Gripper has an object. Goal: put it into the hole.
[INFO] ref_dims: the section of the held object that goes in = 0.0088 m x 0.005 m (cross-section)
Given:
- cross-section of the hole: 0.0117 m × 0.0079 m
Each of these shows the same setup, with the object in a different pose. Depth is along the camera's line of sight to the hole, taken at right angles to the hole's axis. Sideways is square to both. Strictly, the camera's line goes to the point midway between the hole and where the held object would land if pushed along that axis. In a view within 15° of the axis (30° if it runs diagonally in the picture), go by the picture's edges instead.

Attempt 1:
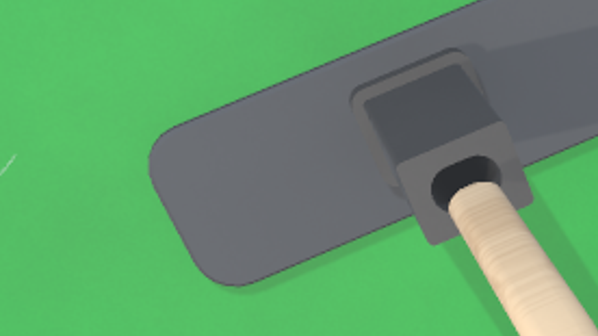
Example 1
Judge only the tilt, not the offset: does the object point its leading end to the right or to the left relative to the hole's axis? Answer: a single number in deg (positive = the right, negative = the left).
0

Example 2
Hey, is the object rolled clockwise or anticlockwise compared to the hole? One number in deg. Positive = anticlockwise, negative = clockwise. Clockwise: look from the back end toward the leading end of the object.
0

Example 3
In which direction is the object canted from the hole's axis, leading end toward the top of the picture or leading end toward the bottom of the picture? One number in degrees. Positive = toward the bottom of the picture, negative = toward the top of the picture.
1

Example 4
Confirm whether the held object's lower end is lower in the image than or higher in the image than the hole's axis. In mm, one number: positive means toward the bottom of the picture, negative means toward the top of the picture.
-1
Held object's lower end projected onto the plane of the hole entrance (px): x=462, y=181

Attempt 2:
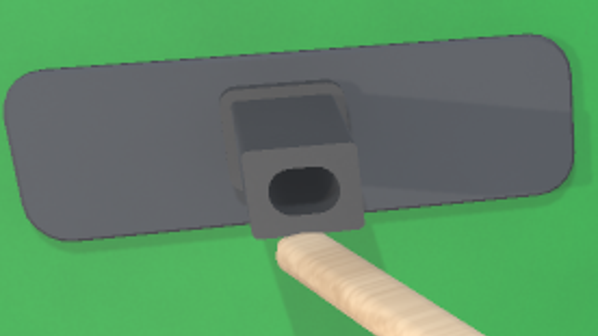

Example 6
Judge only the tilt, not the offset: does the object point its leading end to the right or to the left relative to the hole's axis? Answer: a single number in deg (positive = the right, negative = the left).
-18

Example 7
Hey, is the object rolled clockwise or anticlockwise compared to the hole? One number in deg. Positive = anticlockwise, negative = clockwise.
4

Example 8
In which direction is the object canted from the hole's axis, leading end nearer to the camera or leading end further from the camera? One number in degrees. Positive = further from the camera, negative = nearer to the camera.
-4

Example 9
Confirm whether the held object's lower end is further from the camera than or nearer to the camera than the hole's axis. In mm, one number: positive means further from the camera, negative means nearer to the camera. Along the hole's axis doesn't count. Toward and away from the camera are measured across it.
-1
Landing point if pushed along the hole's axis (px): x=279, y=192

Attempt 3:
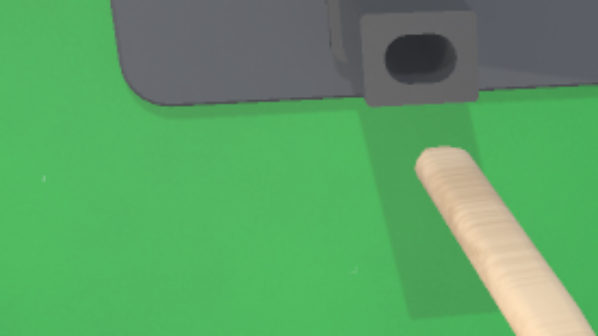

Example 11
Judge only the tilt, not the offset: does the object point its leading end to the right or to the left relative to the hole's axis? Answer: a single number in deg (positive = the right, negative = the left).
-3

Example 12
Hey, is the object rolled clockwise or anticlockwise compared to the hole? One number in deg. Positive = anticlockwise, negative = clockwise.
2

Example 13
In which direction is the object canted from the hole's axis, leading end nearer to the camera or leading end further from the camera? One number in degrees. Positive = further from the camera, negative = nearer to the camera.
-5

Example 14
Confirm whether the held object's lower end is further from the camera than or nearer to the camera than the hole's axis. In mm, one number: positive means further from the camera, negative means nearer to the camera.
7
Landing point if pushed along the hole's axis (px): x=415, y=113
